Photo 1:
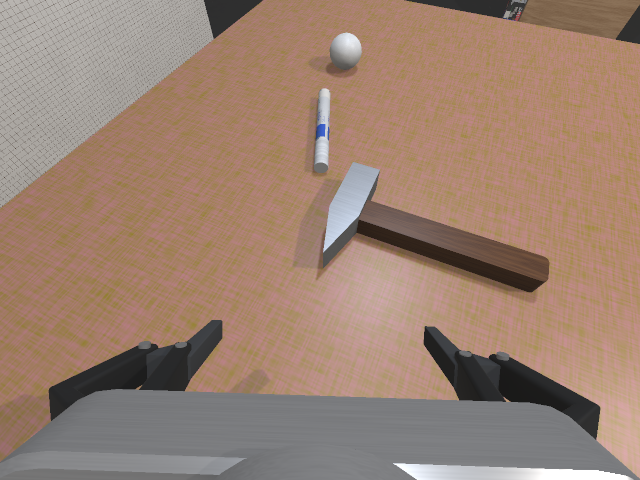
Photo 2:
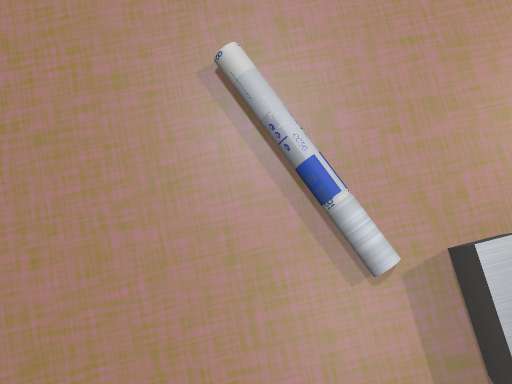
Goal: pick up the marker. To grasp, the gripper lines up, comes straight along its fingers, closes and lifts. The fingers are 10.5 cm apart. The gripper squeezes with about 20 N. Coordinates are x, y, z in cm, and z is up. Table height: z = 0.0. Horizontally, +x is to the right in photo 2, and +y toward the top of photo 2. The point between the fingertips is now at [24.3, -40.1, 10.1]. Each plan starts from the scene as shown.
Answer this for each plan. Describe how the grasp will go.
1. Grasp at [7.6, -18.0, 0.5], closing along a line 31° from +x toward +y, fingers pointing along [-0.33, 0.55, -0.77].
It's held firmly, and lifts cleanly.
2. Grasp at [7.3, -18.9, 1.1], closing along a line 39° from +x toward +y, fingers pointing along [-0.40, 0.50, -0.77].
It's held firmly, and lifts cleanly.
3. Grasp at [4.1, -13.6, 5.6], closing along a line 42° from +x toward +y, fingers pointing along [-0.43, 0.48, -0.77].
The fingers miss it, and close on air.
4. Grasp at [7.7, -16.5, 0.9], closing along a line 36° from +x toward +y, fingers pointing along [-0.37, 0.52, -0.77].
It's held firmly, and lifts cleanly.
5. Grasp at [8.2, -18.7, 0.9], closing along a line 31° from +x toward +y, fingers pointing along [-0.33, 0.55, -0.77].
It's held firmly, and lifts cleanly.
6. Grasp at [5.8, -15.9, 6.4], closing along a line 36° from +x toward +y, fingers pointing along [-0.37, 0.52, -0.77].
The fingers miss it, and close on air.
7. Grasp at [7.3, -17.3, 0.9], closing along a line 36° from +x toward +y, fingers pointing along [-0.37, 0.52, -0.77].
It's held firmly, and lifts cleanly.
